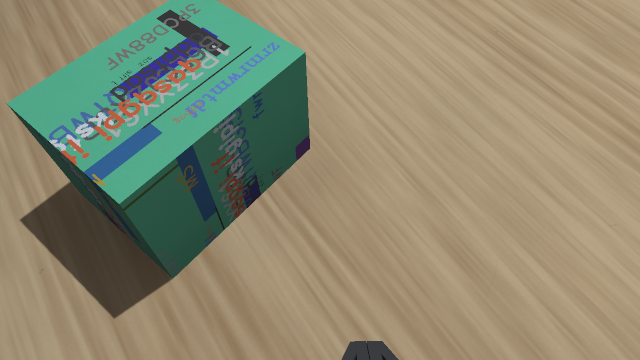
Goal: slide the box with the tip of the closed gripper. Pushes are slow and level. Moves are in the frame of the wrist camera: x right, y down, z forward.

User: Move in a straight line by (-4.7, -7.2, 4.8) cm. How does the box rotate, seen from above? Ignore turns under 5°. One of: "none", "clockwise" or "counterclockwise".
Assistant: counterclockwise

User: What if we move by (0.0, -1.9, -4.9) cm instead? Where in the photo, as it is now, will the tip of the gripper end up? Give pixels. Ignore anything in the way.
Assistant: (399, 345)

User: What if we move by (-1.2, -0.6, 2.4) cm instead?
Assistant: (317, 305)

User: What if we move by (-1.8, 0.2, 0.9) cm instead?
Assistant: (295, 349)

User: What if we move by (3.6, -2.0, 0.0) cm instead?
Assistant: (515, 271)

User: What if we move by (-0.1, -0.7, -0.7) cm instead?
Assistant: (363, 334)
